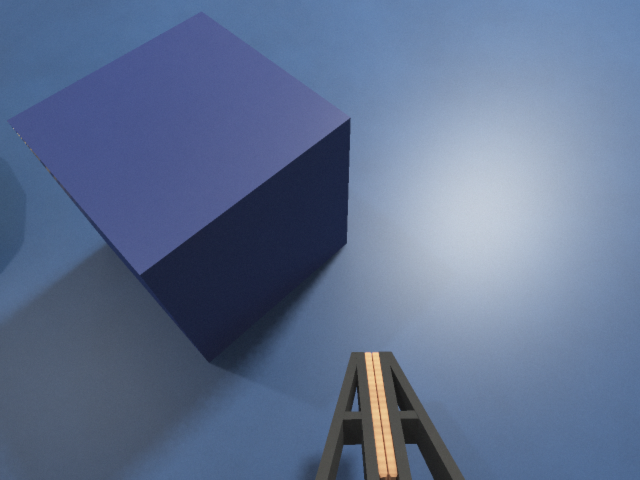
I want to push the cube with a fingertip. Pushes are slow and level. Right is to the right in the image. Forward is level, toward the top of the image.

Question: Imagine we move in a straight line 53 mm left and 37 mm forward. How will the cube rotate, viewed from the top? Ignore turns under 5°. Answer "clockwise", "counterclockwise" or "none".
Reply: clockwise
